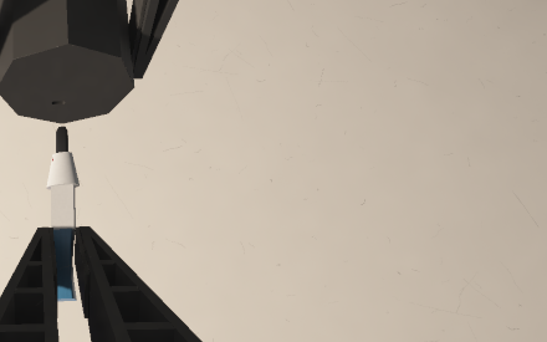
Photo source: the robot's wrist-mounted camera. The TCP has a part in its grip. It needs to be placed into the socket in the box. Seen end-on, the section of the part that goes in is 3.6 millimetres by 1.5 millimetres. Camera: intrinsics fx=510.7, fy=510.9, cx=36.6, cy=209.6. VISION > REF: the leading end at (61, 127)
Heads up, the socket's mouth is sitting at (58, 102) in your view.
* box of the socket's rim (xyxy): [51, 101, 65, 104]
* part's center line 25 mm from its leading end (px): (63, 208)
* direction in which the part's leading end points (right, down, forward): [0.00, -0.95, 0.31]
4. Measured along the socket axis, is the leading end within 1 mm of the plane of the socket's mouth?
no
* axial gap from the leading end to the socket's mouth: 5.1 mm
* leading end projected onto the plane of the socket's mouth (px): (61, 111)
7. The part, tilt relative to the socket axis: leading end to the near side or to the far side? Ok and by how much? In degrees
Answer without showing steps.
near side, 2°
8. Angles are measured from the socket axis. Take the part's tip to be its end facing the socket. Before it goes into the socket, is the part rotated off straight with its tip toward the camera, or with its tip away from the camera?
It's rotated with its tip toward the camera.
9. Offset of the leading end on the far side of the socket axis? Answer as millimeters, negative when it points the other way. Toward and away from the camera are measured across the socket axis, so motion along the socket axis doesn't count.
5.0
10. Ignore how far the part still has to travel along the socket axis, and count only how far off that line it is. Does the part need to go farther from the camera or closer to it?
Closer to the camera, by 5.0 mm.
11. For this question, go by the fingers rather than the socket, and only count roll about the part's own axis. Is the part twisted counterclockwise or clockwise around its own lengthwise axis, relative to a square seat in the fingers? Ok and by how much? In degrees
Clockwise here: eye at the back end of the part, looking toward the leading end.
Can't tell exactly from this view: probably between 8° counterclockwise and 52° counterclockwise. I'd look again from closer, or from another side.
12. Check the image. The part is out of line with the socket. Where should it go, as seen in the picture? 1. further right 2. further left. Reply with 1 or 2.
2
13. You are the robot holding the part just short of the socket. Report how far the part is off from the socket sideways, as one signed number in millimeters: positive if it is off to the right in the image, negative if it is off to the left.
+0.7 mm
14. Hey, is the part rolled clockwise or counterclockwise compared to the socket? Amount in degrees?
Can't tell exactly from this view: probably between 19° clockwise and 24° counterclockwise. I'd look again from closer, or from another side.
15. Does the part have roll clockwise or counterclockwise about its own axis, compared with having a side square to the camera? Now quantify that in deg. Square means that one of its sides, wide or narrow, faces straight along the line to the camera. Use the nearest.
Hard to tell from this view: probably between 13° clockwise and 30° counterclockwise. A closer look or another angle would help.
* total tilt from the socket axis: 2°
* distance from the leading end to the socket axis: 5.1 mm
